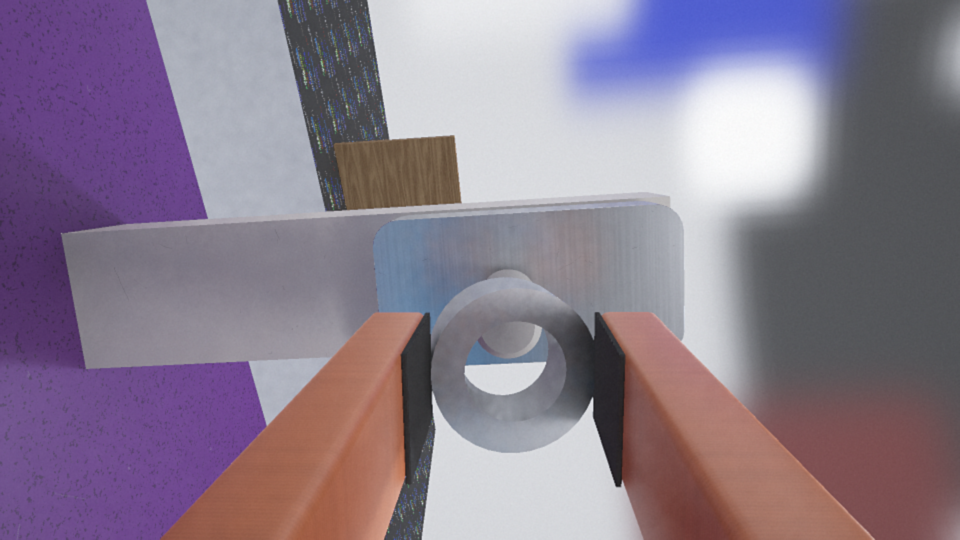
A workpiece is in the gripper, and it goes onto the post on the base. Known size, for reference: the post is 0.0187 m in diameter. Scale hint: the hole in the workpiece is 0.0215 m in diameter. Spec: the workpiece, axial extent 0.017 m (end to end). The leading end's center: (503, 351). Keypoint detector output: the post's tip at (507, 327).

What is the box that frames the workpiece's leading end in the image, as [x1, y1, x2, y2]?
[429, 277, 575, 422]
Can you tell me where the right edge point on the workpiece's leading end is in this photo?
(576, 350)
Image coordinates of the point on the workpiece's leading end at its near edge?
(505, 277)
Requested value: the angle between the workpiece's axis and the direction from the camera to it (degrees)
17°
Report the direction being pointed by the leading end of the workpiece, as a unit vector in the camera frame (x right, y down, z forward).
[-0.11, -0.12, 0.99]
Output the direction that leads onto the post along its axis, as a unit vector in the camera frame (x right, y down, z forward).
[0.05, -0.17, 0.98]
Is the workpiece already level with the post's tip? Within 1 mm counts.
no
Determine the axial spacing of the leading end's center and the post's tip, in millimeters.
19.1 mm
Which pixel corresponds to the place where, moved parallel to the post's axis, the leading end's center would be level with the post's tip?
(504, 329)
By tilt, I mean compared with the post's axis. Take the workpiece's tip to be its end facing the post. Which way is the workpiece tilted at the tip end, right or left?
Left
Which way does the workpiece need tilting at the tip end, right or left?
Right
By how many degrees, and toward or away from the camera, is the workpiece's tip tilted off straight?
3 degrees, away from the camera.
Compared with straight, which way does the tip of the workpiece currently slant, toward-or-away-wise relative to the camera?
Away from the camera
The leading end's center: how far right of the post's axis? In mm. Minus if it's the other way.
-0.7
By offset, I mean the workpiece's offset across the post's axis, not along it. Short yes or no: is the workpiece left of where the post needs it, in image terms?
Yes
